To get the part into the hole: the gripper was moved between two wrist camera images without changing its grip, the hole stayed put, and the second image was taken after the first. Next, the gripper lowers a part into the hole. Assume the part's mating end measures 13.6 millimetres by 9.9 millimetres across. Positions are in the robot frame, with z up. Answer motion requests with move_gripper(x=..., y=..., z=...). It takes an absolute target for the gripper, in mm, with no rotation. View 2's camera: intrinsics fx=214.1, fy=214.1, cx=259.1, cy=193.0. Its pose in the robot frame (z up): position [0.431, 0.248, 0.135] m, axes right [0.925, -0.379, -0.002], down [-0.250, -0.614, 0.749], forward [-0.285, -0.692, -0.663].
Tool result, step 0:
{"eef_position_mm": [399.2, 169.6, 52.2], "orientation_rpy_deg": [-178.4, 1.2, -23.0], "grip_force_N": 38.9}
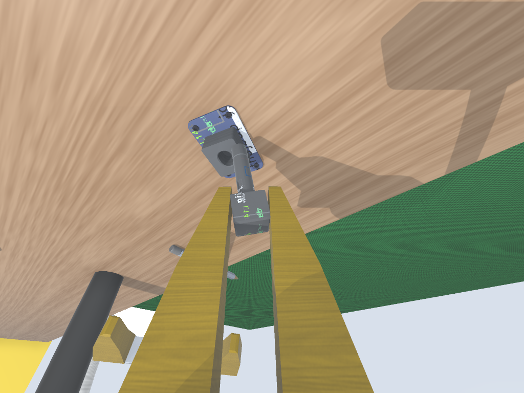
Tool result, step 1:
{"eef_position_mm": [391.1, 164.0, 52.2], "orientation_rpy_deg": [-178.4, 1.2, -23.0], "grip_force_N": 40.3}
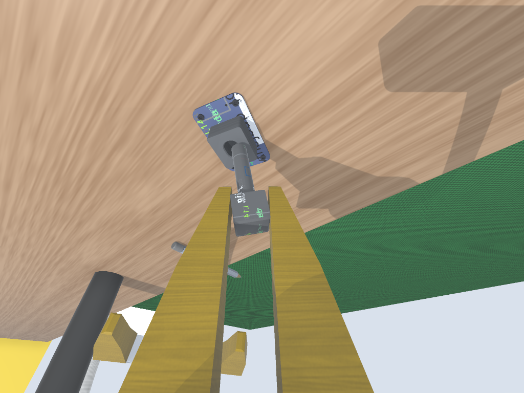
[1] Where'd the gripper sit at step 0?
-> [399.2, 169.6, 52.2]
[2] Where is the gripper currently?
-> [391.1, 164.0, 52.2]
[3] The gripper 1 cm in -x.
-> move_gripper(x=381.1, y=164.0, z=52.2)
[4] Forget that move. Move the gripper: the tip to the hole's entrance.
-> move_gripper(x=386.8, y=164.7, z=50.8)
